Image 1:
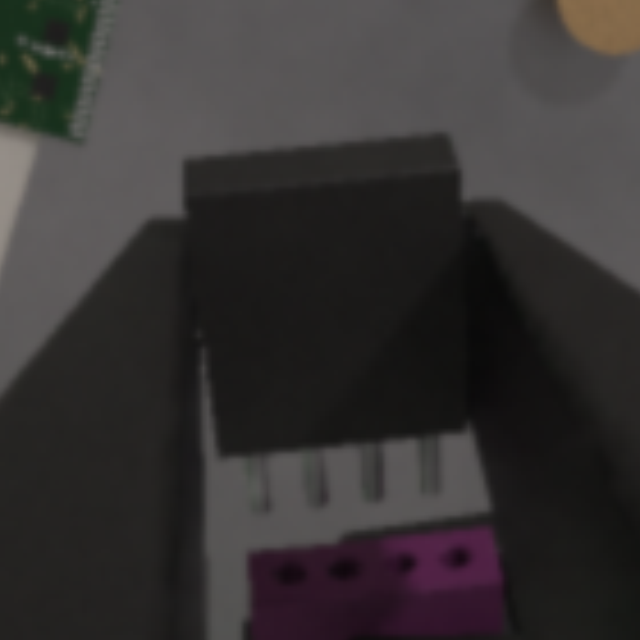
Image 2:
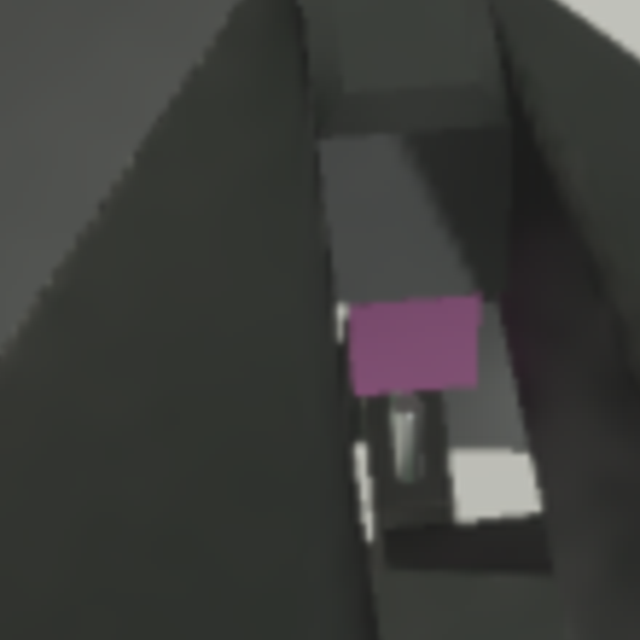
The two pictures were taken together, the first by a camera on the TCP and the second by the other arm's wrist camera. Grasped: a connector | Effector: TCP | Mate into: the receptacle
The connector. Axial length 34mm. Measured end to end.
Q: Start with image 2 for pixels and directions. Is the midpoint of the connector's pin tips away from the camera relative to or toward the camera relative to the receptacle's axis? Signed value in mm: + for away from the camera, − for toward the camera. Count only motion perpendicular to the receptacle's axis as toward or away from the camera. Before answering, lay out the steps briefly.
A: Image 2: tip at (397, 322), receptacle at (398, 264)
Image 1: tip at (345, 498), receptacle at (372, 564)
Let g be the gap along the axis, d the offset away from image 2's camera, and s the offset to the right in image 2
s ≈ -0.2 mm
In image 2 it looks 4.2 mm out along the axis: 0.68 g - 0.73 d = 4.2
In image 1 it looks -1.9 mm across the axis (right is positive): -0.99 d + 0.12 s = -1.9
Solving: g = 8.2 mm, d = 1.9 mm
So: 1.9
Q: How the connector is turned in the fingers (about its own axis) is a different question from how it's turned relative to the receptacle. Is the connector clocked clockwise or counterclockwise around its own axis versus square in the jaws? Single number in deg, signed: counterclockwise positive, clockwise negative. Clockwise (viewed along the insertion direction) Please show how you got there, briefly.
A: Across its tip, its midline runs from (383, 323) to (411, 320)
Square in the fingers, that would run from (383, 323) to (411, 320)
So it's rolled about 0°
So: 0
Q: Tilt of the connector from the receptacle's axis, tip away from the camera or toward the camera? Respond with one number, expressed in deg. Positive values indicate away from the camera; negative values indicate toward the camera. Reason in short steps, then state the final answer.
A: Tip at (397, 322)
20 mm back along its center line: (407, 484)
If it were straight, that would be at (401, 484)
The difference has a component of 0.4 px away from the camera
At about 9.99 px/mm, that's 0.4 / 9.99 = 0.0 mm
Its back end leans asin(0.0 / 20) = 0° that way
So: 0
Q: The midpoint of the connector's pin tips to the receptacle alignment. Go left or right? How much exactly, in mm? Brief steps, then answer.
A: Tip at (397, 322), receptacle at (398, 264)
Gap along the axis ≈ 8.2 mm
Pushed straight in, it lands at (395, 244)
Its miss has a component of 2.3 px left
Scale that way ≈ 14.61 px/mm
Offset = 2.3 / 14.61 = 0.2 mm
So: 0.2 mm right
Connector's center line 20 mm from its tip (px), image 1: (331, 315)
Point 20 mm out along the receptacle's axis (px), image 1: (360, 390)
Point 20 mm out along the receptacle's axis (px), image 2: (402, 441)
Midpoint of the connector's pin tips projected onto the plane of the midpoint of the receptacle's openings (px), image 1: (351, 566)
